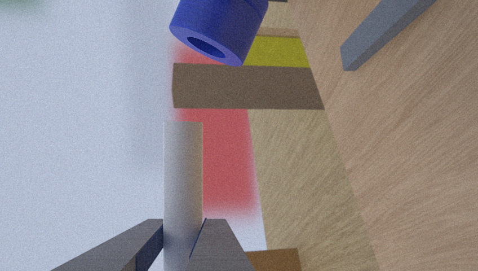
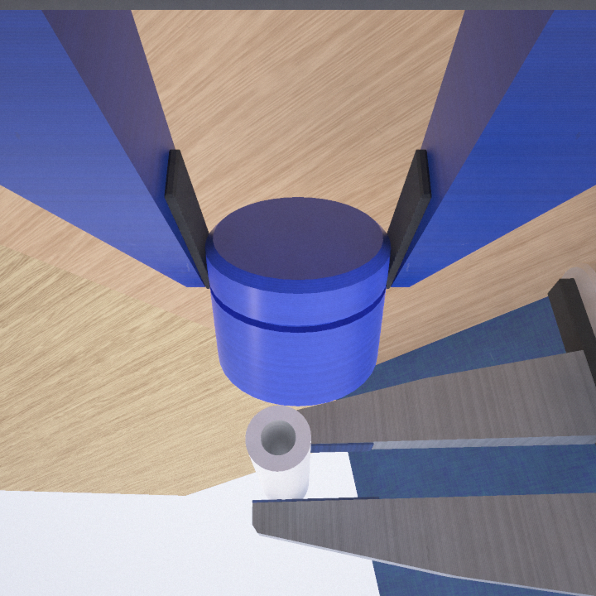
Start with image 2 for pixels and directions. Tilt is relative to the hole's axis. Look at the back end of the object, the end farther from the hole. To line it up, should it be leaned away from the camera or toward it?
Toward it

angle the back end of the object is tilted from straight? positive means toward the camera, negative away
-24°

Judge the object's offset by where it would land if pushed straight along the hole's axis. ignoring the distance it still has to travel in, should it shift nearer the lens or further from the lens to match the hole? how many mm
nearer the lens, 2.3 mm

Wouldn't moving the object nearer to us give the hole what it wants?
Yes

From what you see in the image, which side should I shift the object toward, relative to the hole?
The right
